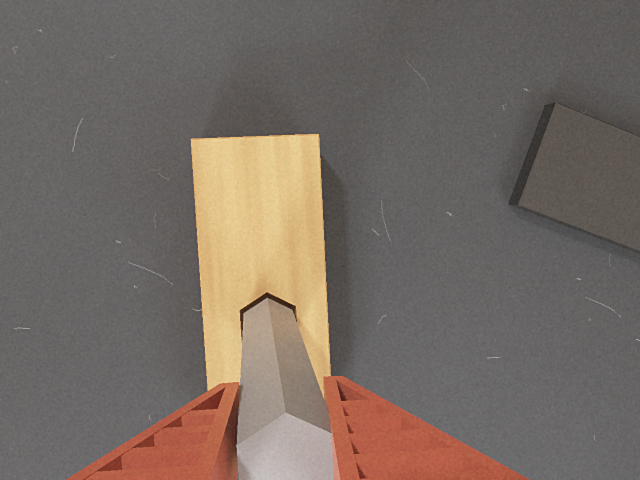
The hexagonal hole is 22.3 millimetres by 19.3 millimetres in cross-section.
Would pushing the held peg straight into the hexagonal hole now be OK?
Yes. It's lined up and straight, so guide it straight in.
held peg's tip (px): (268, 325)
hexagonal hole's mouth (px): (268, 324)
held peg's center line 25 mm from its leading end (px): (271, 344)
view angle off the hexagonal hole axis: 13°
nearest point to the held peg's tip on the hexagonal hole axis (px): (268, 324)
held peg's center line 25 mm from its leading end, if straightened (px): (271, 344)
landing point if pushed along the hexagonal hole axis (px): (268, 325)
